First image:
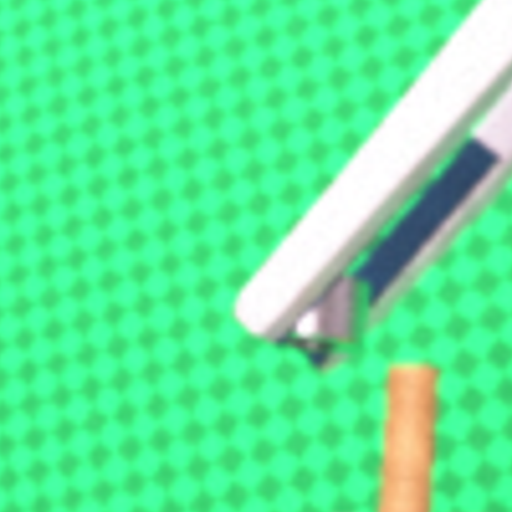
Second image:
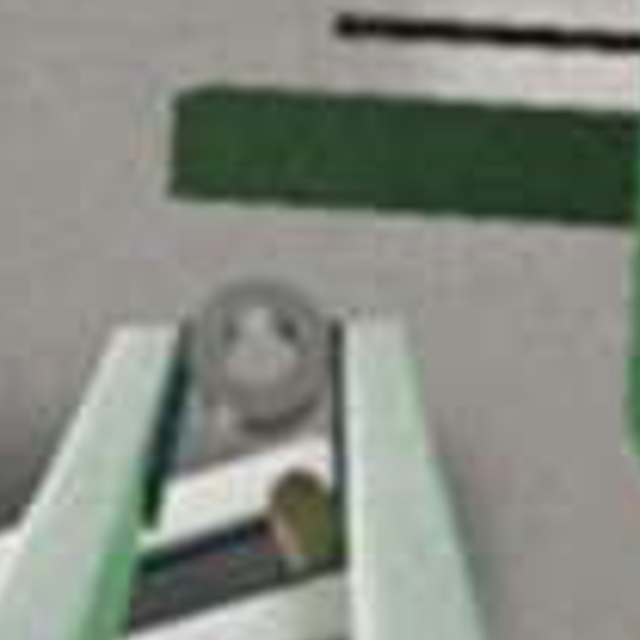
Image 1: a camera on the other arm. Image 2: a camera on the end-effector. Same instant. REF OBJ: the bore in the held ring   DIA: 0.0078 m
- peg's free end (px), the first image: (413, 368)
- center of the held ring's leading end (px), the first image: (307, 344)
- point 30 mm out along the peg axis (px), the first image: (427, 136)
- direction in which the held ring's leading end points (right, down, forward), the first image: [-0.08, 0.98, -0.20]
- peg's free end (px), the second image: (298, 499)
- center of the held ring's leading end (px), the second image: (262, 368)
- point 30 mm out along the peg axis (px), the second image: (272, 418)
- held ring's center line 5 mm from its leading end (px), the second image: (260, 354)
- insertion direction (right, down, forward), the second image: [0.05, 0.48, 0.87]
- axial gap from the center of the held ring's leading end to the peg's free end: 2.3 mm
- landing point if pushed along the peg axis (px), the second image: (264, 375)
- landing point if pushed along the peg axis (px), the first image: (306, 362)
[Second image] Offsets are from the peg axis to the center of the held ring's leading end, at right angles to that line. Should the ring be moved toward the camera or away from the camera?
toward the camera
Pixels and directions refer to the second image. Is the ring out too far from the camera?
Yes
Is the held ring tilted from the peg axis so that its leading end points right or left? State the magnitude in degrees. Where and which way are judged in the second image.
left, 2°
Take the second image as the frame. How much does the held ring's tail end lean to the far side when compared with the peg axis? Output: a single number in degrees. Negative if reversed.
-2
